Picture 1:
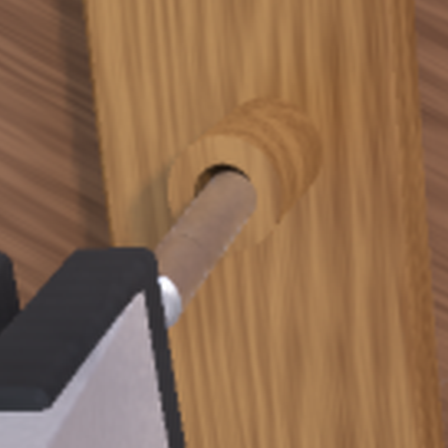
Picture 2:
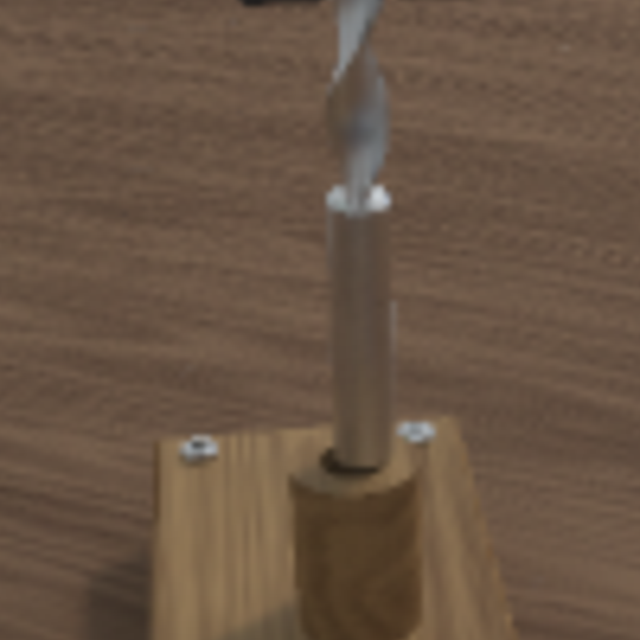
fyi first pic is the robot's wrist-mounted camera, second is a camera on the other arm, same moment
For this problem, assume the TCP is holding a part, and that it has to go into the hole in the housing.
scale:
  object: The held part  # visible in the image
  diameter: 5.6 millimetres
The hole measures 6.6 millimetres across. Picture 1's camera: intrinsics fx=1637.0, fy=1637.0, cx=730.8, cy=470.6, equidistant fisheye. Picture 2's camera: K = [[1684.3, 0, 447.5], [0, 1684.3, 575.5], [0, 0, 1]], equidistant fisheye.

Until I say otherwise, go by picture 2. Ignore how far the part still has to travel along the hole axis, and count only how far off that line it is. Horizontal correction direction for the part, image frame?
left
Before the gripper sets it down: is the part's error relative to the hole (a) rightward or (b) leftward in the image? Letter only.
a
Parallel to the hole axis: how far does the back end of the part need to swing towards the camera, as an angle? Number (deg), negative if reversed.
-4
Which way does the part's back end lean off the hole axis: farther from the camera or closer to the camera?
closer
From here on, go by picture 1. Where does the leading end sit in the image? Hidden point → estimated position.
(232, 195)
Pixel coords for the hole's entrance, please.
(224, 194)
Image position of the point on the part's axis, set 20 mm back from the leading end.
(175, 271)
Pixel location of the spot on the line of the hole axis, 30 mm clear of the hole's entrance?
(126, 290)
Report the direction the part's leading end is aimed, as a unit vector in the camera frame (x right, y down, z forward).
[0.00, -0.50, 0.87]
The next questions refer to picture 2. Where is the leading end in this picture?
(364, 456)
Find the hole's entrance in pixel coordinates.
(353, 459)
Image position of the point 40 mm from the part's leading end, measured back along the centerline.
(355, 59)
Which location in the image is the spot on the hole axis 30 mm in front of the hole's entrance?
(341, 162)
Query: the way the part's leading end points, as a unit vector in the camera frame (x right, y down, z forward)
[-0.01, 0.78, 0.63]
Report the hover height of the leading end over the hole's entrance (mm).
0 mm
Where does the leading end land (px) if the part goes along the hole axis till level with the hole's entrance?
(364, 459)
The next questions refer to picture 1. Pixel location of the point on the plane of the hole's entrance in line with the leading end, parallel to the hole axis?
(233, 194)
